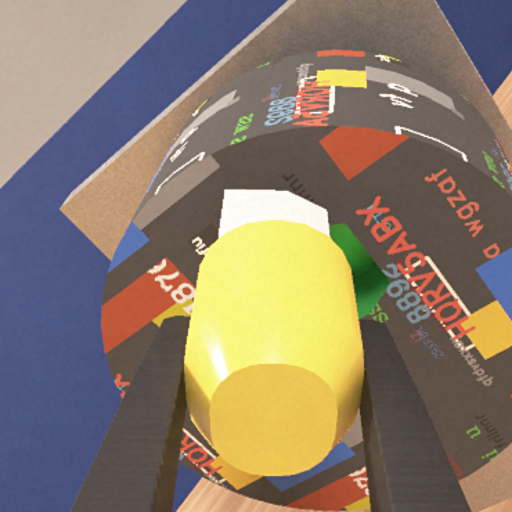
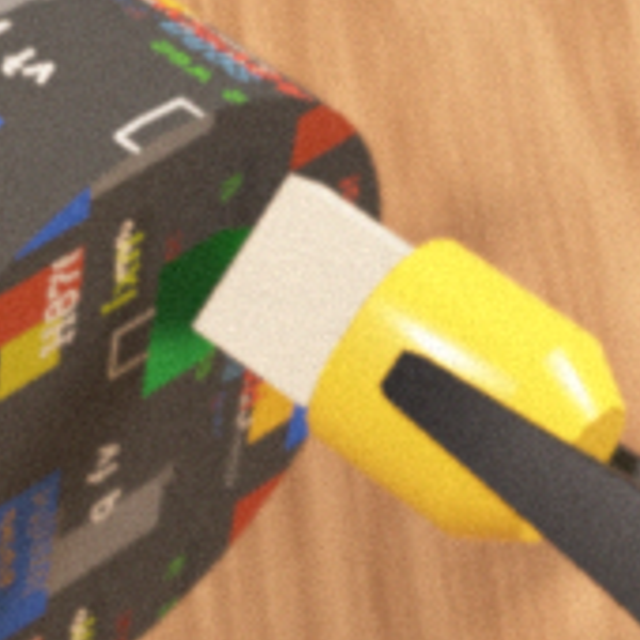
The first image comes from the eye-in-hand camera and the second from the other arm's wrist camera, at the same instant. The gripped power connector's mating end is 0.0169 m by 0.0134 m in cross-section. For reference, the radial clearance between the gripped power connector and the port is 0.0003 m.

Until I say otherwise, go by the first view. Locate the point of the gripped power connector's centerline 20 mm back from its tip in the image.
x=274, y=329

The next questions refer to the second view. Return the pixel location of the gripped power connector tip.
x=268, y=258

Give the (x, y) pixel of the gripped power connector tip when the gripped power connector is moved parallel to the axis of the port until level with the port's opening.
x=208, y=215

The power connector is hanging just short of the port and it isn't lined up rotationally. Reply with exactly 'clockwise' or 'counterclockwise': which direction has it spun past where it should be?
clockwise

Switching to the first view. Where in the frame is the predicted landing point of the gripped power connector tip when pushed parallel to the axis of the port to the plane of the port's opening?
x=279, y=223

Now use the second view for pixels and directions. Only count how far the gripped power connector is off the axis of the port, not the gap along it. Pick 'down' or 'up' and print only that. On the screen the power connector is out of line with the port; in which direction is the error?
up

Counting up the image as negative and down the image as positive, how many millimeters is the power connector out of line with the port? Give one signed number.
-7.3 mm

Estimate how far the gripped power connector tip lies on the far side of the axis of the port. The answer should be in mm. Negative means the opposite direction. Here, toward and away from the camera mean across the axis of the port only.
-9.3

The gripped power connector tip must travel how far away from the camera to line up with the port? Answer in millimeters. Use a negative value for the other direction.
9.3

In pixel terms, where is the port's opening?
x=200, y=302

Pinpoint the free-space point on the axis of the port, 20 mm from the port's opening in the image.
x=350, y=412

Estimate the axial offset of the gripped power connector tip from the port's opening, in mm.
7.9

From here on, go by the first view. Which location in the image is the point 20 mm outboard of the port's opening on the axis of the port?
x=327, y=353

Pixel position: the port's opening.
x=330, y=277

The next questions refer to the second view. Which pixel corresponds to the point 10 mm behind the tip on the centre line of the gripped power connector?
x=349, y=315

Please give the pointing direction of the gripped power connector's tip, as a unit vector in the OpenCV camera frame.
[-0.71, -0.55, 0.43]

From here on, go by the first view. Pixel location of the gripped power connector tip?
x=275, y=248

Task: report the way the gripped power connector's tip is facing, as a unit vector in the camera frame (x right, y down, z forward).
[0.00, -0.64, 0.77]

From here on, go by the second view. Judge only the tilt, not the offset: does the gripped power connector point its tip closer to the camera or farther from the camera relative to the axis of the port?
closer

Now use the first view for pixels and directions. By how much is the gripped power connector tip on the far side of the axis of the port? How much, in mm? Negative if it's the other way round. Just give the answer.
-8.2

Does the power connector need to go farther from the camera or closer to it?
Farther from the camera, by 8.2 mm.
